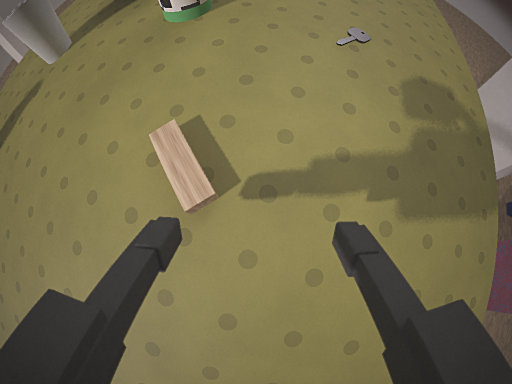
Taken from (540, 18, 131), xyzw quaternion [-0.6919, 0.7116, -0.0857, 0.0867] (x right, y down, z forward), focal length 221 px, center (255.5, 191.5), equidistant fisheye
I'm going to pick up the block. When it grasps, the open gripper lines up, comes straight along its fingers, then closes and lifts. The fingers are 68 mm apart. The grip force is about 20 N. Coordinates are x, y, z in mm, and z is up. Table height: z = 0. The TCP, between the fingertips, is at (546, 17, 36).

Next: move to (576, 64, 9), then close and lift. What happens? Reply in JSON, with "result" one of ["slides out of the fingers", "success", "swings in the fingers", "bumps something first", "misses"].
{"result": "success"}

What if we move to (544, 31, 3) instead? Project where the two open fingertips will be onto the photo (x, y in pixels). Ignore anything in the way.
(177, 236) and (291, 241)

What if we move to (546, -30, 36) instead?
(289, 227) and (414, 224)

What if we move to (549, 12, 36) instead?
(193, 222) and (344, 225)

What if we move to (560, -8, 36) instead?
(235, 196) and (376, 199)
